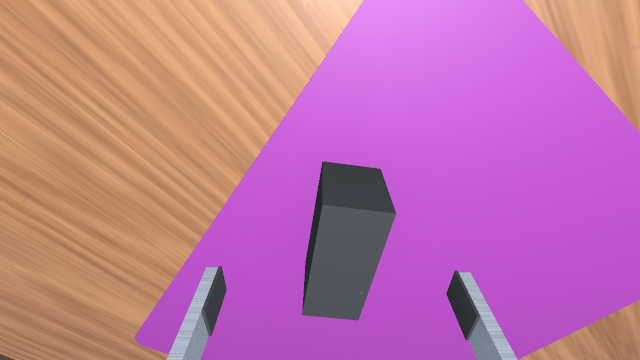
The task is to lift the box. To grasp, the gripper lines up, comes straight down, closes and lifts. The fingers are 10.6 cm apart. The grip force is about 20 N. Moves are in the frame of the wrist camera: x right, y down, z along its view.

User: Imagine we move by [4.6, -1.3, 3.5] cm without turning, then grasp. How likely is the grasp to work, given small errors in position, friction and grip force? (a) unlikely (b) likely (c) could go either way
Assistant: a

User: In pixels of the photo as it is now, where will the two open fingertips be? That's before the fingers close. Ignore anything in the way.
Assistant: [321, 235] and [501, 238]

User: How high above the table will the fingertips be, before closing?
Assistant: 1.7 cm

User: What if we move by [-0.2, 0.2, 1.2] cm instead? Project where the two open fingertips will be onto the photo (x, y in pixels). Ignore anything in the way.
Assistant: [228, 274] and [435, 278]

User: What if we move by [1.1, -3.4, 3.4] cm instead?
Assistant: [262, 201] and [443, 204]

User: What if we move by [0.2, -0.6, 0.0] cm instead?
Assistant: [228, 264] and [454, 268]

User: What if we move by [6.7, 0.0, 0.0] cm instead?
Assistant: [366, 277] and [591, 282]
